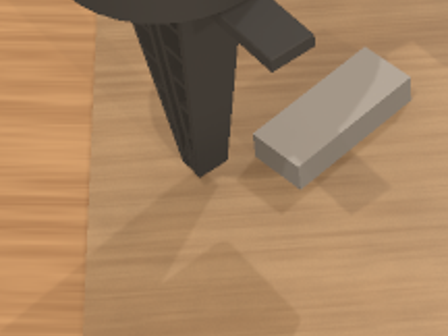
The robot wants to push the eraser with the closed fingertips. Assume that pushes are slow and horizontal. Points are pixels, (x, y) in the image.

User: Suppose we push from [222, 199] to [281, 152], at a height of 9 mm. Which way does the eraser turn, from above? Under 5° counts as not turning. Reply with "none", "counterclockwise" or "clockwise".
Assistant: none
